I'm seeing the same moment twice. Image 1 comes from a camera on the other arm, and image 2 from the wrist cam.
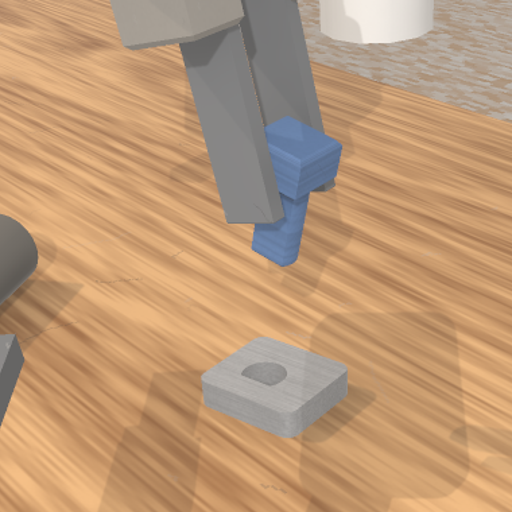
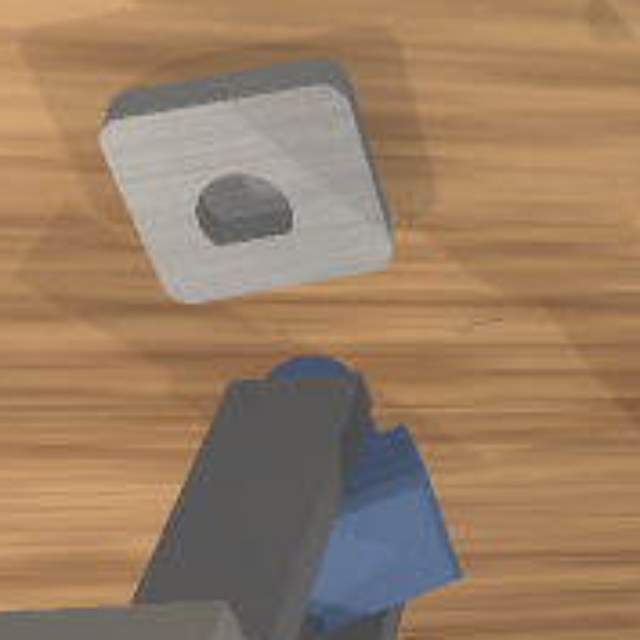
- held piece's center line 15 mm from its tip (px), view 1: (285, 190)
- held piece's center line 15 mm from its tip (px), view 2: (342, 483)
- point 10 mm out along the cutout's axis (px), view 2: (239, 262)
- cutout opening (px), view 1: (264, 374)
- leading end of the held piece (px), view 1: (274, 254)
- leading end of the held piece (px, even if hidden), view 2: (307, 395)
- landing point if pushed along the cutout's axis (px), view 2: (313, 223)
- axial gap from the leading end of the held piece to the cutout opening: 33 mm
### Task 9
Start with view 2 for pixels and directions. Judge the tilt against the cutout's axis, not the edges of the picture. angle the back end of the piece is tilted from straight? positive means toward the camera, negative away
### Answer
+6°
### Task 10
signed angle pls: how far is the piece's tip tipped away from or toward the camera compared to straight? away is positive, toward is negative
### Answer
+6°
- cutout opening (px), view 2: (245, 215)
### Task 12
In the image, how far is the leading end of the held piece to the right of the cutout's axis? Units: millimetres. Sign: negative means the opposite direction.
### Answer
8
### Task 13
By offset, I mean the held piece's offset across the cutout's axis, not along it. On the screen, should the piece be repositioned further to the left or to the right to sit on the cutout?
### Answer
It should be repositioned further to the left.
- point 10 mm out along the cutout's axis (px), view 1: (261, 336)
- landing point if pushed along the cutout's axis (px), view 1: (281, 388)
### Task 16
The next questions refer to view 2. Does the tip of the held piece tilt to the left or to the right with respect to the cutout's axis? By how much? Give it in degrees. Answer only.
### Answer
left, 13°
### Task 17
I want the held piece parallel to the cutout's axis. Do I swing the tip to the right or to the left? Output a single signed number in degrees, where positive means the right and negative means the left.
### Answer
13
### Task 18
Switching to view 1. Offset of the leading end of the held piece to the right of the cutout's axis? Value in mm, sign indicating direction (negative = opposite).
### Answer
4
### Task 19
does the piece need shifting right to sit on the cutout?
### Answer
no
